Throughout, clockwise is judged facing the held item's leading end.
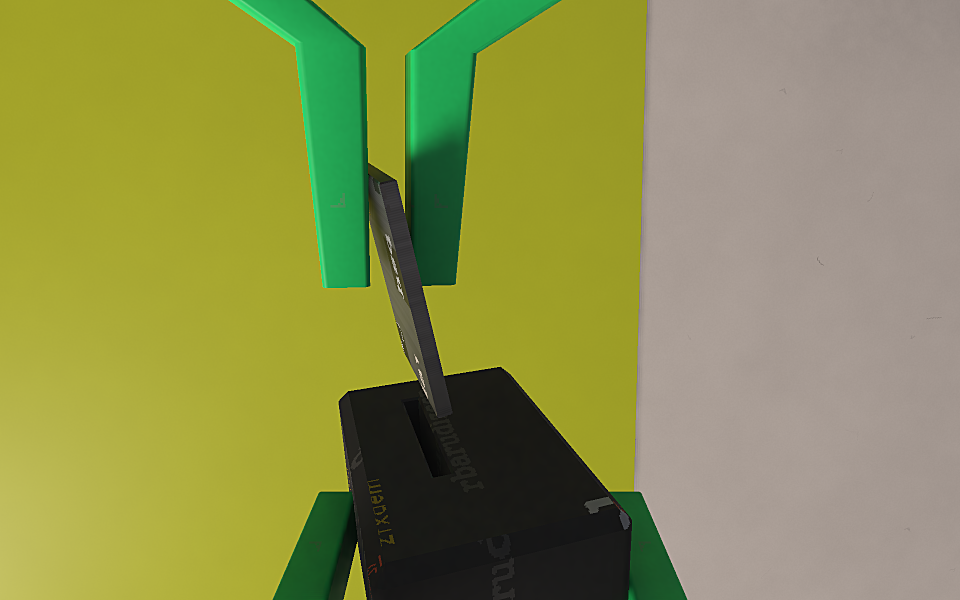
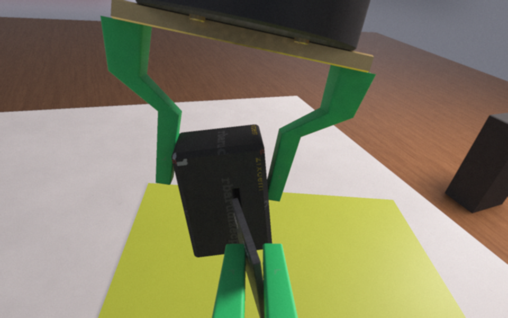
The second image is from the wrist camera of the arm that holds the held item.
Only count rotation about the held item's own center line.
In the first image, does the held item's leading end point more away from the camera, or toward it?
Away

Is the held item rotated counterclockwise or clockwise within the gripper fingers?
Clockwise
